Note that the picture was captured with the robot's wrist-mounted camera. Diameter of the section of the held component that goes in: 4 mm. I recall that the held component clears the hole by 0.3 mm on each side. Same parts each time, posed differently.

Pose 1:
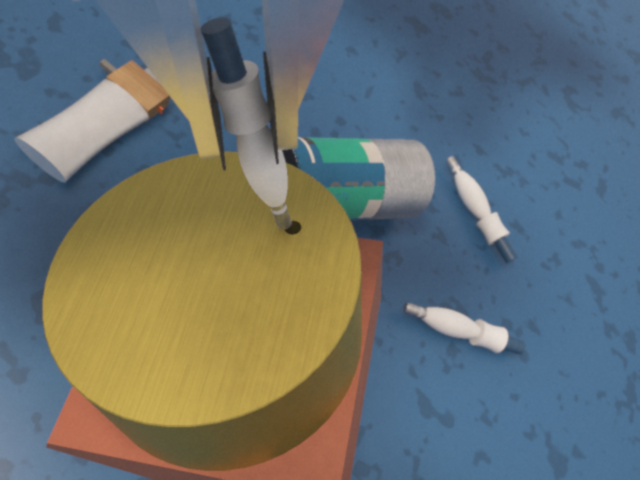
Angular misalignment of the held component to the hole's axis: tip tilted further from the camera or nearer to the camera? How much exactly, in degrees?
nearer, 9°
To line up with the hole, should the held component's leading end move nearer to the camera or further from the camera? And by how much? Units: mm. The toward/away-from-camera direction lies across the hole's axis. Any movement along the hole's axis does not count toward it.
nearer, 1.2 mm
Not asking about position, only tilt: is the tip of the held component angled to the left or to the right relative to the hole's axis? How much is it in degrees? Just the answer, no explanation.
right, 6°
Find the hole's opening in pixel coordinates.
(292, 227)
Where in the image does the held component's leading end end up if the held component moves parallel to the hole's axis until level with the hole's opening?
(284, 225)

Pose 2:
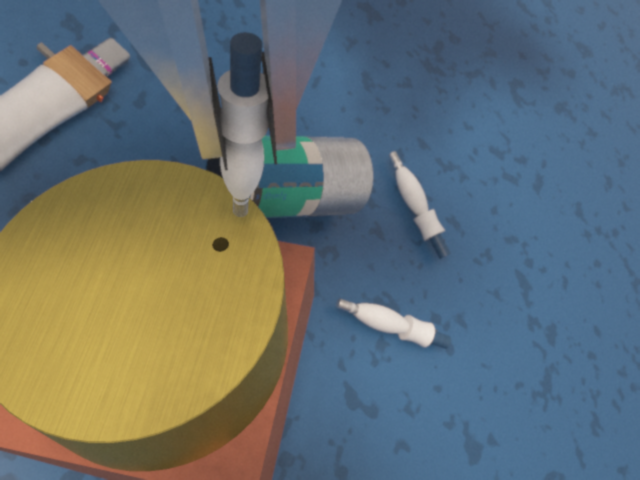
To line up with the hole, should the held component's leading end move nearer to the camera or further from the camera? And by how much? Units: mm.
nearer, 5.5 mm
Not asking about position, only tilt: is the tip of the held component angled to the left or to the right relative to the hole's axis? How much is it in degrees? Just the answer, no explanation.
left, 7°
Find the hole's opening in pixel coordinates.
(220, 244)
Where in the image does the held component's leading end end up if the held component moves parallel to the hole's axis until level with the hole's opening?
(242, 222)

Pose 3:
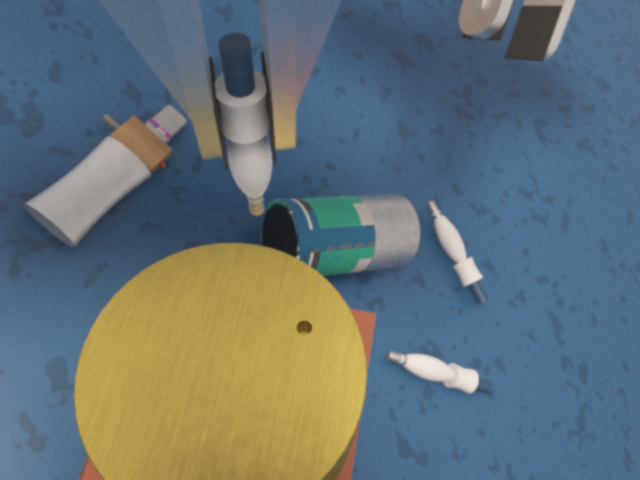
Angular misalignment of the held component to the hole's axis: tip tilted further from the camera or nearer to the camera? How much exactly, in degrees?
0°
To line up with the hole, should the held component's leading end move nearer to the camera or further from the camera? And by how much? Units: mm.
nearer, 24.2 mm
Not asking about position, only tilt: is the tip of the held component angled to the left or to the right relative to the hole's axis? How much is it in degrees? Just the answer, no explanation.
0°
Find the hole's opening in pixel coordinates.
(304, 327)
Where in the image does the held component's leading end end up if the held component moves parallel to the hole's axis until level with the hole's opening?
(263, 257)

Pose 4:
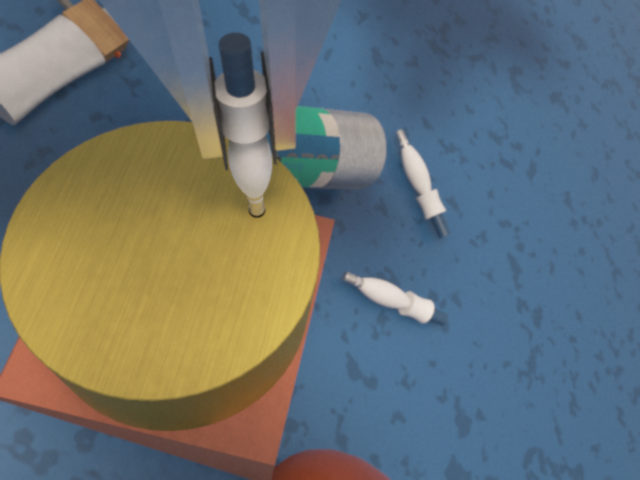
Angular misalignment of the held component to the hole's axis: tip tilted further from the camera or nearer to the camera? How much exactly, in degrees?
nearer, 3°
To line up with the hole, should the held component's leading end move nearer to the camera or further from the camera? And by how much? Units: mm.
further, 0.3 mm
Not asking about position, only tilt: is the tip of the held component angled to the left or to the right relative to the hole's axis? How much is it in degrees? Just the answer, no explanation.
right, 5°
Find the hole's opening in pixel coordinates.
(256, 210)
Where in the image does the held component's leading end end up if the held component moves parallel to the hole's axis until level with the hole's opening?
(257, 211)

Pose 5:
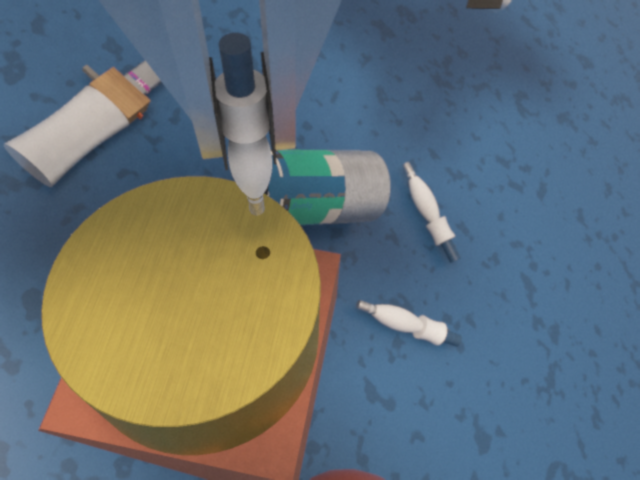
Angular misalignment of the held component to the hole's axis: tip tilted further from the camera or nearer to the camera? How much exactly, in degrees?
0°
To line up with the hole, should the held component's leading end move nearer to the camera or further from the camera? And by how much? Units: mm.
0.0 mm
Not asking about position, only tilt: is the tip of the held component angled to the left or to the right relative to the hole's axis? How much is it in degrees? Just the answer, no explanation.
0°
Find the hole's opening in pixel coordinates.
(262, 252)
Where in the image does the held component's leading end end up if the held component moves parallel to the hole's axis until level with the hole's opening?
(262, 252)

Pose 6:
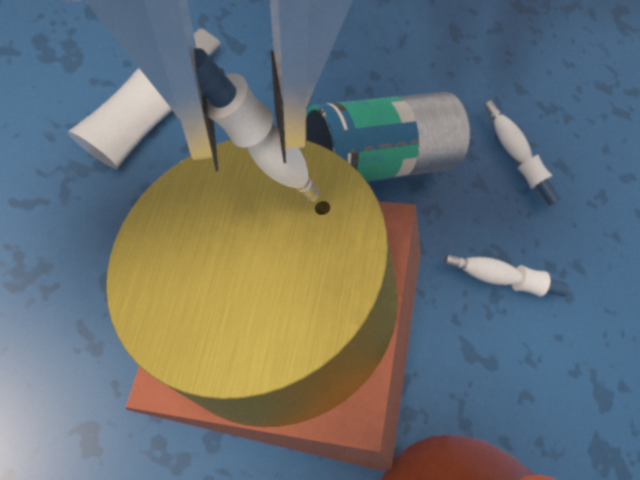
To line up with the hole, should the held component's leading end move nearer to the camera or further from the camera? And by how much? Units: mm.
further, 0.4 mm
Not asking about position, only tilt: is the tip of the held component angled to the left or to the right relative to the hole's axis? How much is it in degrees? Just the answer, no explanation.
right, 13°
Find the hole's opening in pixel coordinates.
(322, 208)
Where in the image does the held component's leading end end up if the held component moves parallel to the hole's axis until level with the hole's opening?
(319, 210)

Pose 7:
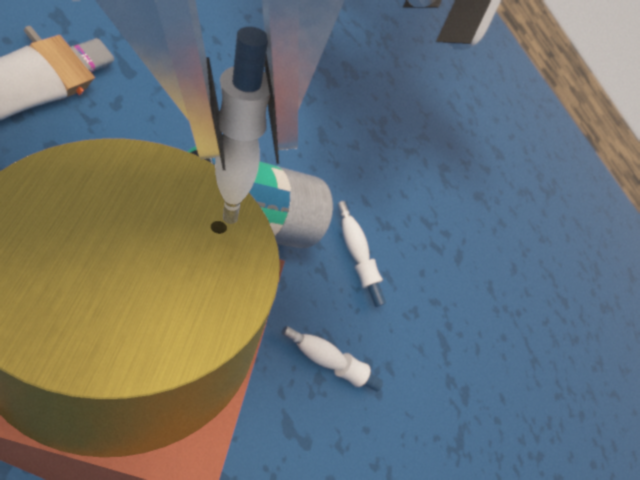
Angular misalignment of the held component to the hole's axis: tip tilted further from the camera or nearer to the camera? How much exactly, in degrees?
further, 3°
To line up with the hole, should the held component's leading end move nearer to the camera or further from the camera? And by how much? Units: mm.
further, 1.2 mm
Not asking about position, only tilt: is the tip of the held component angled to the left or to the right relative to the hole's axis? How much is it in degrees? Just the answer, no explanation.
right, 3°
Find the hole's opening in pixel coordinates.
(218, 227)
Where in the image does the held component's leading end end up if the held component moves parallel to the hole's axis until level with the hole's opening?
(227, 232)

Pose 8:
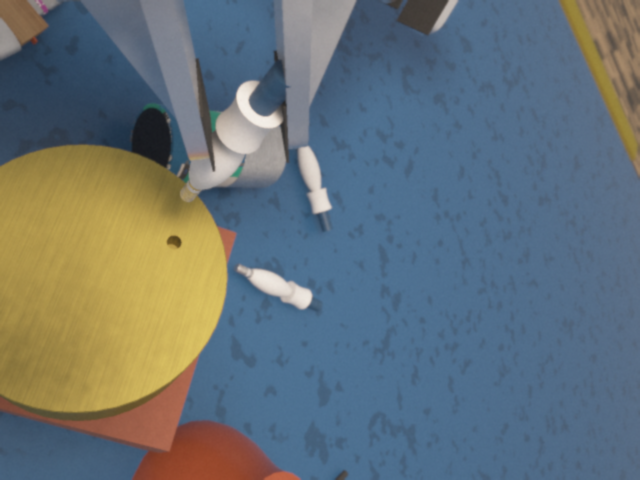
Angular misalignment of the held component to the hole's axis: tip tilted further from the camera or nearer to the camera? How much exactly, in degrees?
nearer, 6°
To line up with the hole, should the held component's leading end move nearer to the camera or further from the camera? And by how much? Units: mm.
nearer, 2.7 mm
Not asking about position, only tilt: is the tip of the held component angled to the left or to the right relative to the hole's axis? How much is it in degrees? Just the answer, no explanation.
left, 11°
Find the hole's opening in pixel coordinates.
(174, 242)
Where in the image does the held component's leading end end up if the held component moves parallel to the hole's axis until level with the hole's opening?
(174, 233)
